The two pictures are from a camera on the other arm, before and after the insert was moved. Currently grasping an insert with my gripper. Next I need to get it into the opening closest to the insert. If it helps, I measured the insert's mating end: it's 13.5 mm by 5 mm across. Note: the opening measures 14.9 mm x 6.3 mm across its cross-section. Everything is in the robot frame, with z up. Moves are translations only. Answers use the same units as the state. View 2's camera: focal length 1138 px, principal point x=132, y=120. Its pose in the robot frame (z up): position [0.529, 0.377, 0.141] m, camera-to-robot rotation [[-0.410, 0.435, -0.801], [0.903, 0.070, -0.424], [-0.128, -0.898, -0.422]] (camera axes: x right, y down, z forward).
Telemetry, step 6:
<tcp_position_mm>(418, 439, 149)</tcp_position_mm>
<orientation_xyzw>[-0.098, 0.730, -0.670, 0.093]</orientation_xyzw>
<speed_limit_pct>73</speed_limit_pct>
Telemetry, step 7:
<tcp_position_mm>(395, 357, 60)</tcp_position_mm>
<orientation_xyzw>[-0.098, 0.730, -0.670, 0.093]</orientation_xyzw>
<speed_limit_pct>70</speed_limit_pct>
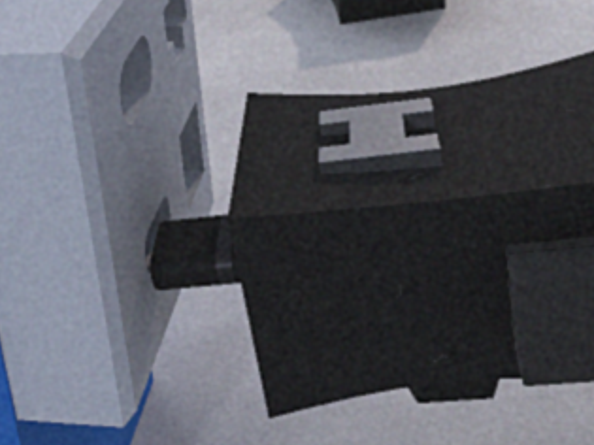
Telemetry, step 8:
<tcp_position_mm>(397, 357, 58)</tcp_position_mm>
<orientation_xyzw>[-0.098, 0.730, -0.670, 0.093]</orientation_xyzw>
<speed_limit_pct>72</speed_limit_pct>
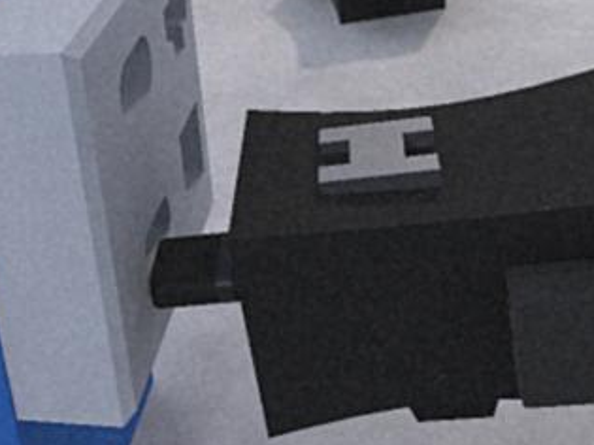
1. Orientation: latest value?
[-0.098, 0.730, -0.670, 0.093]
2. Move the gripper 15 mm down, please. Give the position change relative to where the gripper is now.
(0, 0, -15)
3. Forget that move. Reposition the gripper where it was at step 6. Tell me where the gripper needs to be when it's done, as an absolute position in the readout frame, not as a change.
(418, 439, 149)
